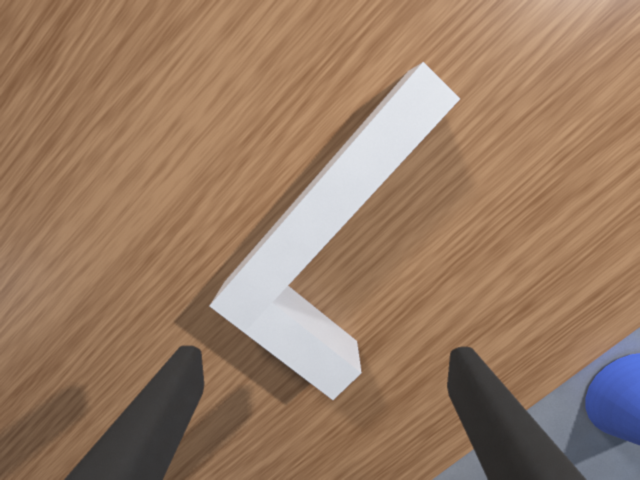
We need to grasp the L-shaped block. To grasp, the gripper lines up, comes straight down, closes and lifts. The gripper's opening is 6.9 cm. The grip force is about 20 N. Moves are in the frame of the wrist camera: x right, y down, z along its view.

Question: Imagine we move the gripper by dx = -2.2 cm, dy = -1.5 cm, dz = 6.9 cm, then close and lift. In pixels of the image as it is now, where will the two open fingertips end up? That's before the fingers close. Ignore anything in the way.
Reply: [196, 287] and [350, 288]

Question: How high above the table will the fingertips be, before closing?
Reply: 1.4 cm

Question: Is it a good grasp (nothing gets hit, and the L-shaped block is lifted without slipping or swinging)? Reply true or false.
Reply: true

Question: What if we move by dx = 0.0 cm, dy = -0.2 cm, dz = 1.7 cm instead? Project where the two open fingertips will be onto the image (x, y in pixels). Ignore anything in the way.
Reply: [218, 346] and [431, 347]

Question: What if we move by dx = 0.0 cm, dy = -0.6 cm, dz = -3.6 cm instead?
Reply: [150, 396] and [506, 398]

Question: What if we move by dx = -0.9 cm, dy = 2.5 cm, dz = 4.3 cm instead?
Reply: [212, 398] and [390, 399]

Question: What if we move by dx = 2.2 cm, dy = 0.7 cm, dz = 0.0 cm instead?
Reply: [280, 391] and [526, 393]
